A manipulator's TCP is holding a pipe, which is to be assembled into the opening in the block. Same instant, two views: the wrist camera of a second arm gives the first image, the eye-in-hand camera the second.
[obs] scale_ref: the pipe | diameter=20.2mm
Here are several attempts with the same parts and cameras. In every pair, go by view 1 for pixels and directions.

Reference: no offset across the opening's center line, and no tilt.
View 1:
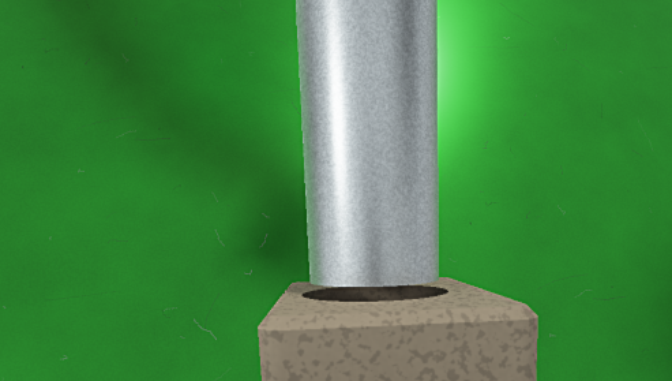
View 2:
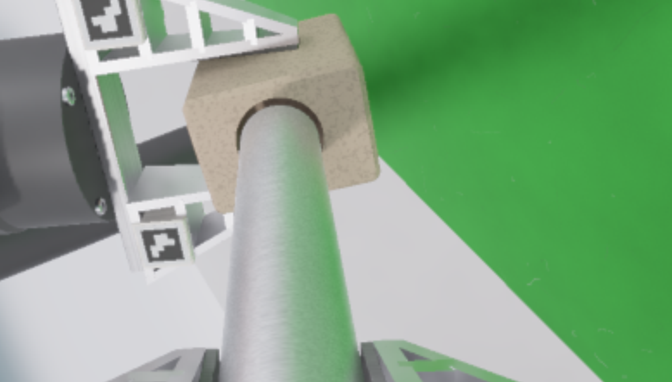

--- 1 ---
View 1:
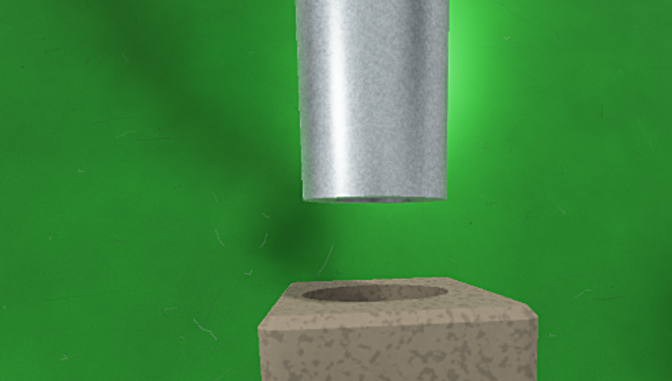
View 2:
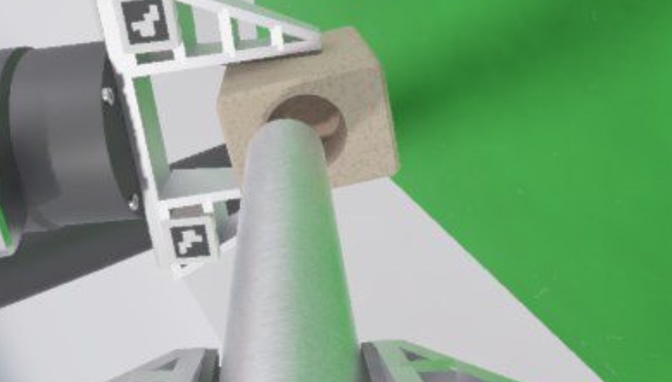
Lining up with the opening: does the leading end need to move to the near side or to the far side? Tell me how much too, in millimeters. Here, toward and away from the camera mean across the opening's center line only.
far side, 6 mm
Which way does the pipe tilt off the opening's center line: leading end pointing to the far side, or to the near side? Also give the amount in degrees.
far side, 1°
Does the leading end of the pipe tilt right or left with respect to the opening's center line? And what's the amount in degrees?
left, 1°
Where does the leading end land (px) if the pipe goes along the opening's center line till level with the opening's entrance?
(377, 296)
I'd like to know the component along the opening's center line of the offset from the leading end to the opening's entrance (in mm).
14 mm

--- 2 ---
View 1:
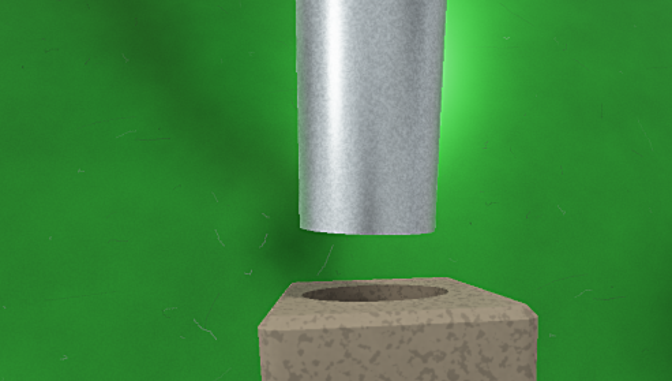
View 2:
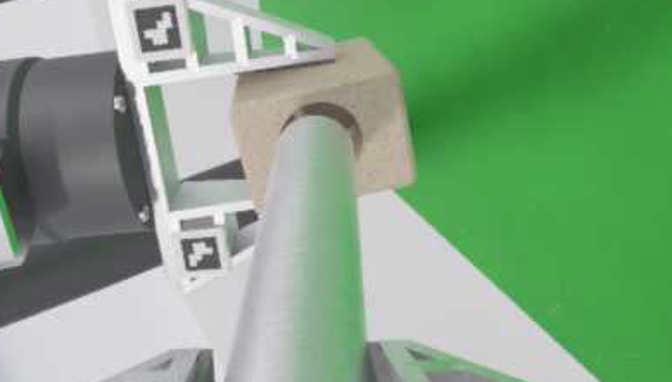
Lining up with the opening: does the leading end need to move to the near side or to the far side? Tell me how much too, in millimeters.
far side, 2 mm
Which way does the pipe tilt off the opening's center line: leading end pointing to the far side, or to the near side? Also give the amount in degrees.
far side, 6°
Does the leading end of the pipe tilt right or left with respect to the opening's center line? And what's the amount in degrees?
left, 3°
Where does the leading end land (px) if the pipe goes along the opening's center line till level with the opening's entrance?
(369, 293)
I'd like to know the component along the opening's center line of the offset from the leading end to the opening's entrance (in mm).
10 mm

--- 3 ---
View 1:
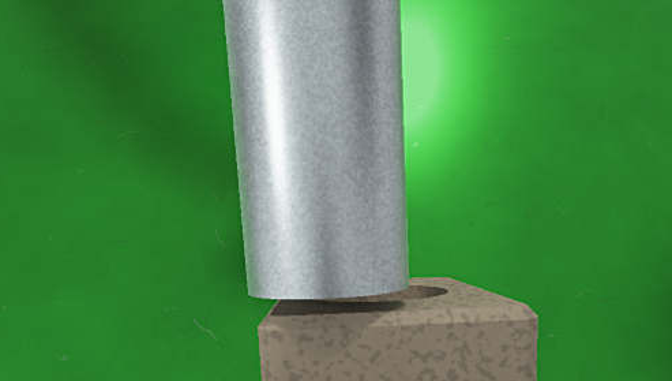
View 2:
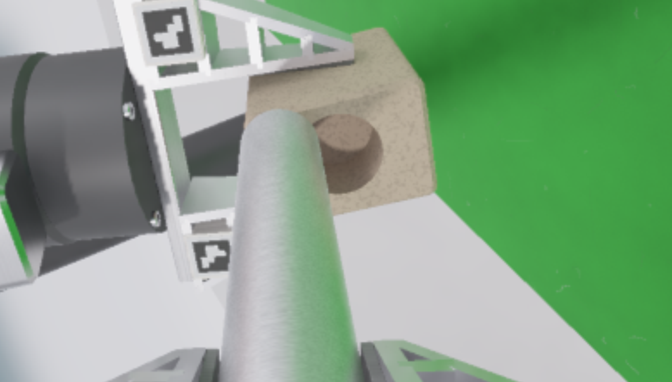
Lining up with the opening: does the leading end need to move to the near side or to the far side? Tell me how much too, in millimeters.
far side, 15 mm
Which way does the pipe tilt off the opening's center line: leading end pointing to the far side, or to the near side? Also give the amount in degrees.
0°
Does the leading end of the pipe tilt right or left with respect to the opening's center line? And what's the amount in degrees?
right, 1°
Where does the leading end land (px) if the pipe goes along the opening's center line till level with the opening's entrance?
(330, 306)
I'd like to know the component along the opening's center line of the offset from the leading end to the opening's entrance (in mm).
2 mm

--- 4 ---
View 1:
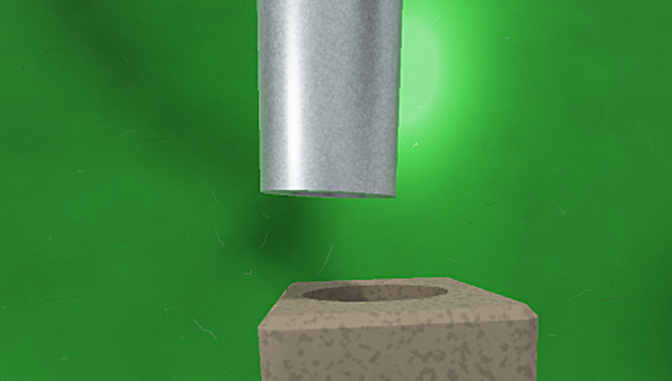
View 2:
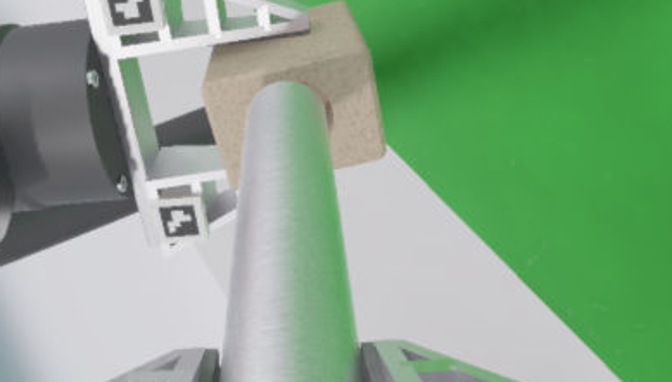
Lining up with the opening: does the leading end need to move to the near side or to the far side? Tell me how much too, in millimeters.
far side, 1 mm
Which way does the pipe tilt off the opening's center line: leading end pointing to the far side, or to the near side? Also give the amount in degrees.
far side, 1°
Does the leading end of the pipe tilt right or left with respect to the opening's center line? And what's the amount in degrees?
left, 3°
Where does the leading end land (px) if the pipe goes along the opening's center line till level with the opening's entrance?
(333, 294)
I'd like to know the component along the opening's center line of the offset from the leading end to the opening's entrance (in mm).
15 mm
